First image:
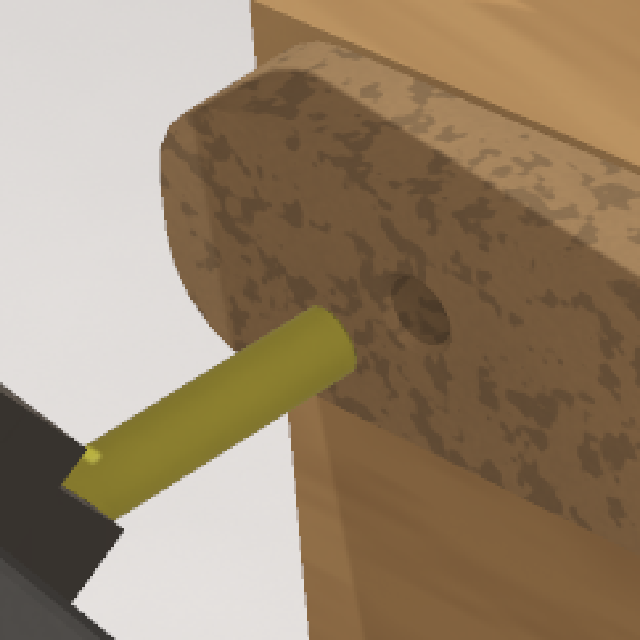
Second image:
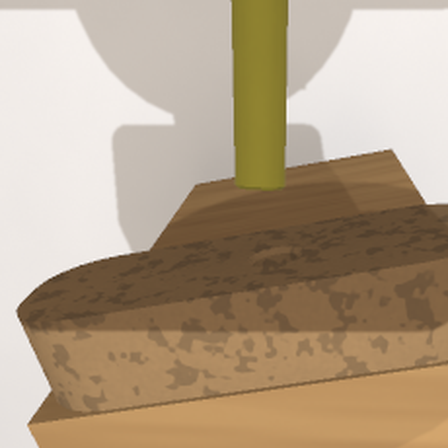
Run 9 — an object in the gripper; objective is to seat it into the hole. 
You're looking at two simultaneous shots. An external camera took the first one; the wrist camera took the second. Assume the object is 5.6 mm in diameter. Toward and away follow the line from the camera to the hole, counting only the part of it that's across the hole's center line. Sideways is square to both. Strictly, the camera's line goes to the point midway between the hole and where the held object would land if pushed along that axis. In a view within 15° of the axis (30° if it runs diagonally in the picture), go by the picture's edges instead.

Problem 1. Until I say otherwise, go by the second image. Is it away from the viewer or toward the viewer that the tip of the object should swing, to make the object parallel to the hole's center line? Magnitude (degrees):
Away, 6°

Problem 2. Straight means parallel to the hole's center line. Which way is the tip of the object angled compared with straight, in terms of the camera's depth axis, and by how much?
Toward the camera, 6°
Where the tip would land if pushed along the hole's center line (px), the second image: x=274, y=263
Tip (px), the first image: x=335, y=337
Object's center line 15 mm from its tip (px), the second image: x=259, y=24
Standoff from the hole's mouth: 8 mm
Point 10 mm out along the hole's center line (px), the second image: x=258, y=168
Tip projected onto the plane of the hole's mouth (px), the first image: x=412, y=284
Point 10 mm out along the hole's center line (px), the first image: x=324, y=378

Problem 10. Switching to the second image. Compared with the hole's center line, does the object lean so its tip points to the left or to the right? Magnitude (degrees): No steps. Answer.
Left, 12°

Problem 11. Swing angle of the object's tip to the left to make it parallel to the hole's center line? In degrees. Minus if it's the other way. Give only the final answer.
-12
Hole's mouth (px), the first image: x=414, y=314

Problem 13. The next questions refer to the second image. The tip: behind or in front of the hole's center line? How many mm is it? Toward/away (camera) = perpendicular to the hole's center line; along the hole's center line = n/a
In front, 3 mm

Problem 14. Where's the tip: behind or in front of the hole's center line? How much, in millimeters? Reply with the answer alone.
In front, 3 mm
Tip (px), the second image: x=260, y=188
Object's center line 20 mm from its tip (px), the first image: x=111, y=475
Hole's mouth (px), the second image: x=275, y=256

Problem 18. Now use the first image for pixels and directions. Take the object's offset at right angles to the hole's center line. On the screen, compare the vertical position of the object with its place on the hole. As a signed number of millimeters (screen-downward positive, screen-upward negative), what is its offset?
-2 mm

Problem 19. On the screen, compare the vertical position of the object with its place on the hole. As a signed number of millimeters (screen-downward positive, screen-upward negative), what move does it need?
+2 mm

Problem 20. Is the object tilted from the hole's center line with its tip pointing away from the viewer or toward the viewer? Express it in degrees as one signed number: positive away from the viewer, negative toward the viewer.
-13
